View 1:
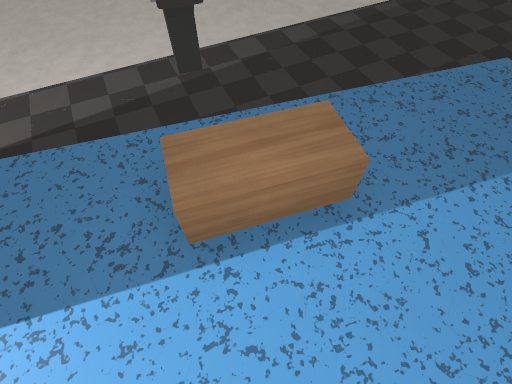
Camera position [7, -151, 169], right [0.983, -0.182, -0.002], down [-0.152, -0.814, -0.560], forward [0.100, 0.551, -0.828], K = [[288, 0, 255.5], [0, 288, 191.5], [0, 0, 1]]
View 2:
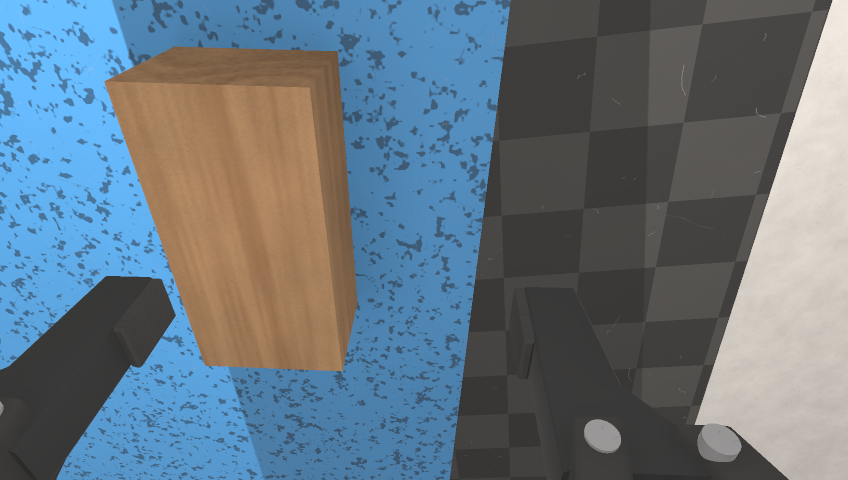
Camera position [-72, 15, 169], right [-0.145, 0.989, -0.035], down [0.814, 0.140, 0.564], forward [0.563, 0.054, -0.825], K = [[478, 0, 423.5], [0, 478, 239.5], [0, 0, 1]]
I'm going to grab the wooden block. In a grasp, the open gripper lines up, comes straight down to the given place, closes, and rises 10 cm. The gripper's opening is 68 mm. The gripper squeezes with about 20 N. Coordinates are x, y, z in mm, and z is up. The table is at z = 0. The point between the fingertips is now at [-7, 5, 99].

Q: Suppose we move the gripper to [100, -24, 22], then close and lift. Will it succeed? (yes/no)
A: no

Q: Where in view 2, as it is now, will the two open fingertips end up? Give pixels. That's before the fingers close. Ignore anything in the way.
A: [221, 352] and [370, 356]

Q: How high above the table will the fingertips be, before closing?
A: 22 mm

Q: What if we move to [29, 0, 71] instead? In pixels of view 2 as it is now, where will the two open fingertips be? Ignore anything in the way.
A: [216, 323] and [452, 330]

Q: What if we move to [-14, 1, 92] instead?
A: [159, 246] and [497, 255]

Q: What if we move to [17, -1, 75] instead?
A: [201, 302] and [454, 309]

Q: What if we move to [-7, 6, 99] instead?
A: [174, 297] and [515, 306]

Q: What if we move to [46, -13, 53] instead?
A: [204, 316] and [405, 322]
